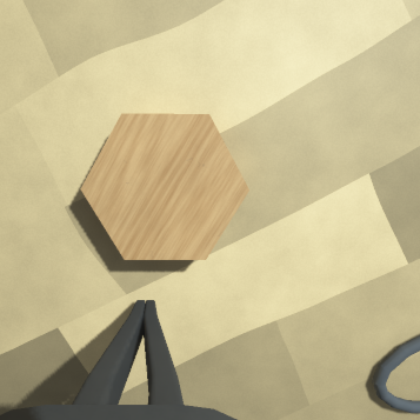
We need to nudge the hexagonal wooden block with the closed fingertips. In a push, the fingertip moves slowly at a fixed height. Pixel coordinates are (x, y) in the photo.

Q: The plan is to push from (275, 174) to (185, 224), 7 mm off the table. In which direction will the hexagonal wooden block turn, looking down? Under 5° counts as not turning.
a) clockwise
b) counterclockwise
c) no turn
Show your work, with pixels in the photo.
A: In the photo, it goes mostly left.
The center of mass is at (165, 188).
The push's line passes below the center of mass.
Pushing left, below the center of mass, turns it clockwise.
Answer: a
